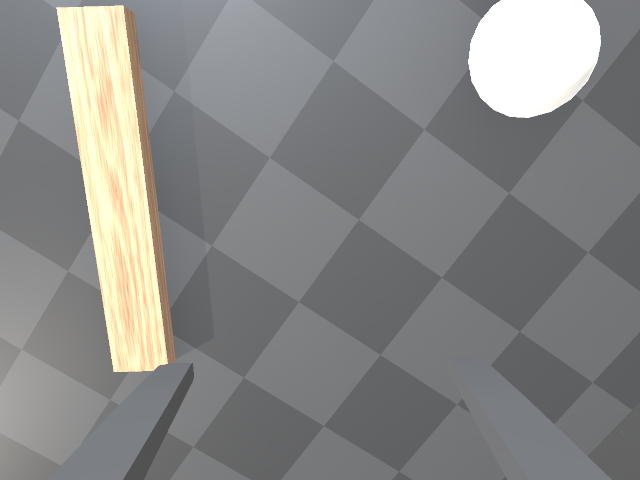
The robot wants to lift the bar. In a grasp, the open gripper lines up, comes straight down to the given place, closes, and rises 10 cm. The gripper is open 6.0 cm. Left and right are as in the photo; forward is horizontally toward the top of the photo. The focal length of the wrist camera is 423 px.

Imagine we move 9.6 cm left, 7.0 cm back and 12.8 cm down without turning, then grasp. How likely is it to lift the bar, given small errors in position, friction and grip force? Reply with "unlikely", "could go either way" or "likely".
likely

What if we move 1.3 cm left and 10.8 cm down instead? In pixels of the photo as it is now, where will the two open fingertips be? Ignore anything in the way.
(229, 252) and (353, 250)

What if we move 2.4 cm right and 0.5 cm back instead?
(297, 389) and (549, 383)
